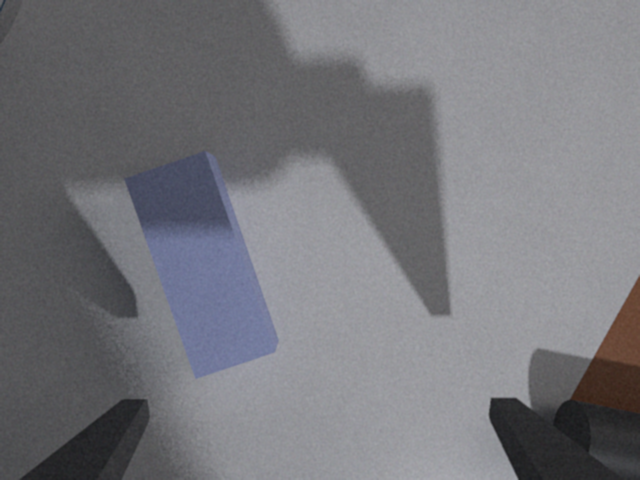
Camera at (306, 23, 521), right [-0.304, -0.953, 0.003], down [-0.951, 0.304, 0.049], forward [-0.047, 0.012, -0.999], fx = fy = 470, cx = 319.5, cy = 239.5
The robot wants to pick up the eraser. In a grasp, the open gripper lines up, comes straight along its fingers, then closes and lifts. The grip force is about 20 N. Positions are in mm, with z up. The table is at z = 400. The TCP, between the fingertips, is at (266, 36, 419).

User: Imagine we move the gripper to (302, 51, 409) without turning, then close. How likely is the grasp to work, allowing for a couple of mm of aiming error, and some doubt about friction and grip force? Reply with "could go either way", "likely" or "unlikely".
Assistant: could go either way
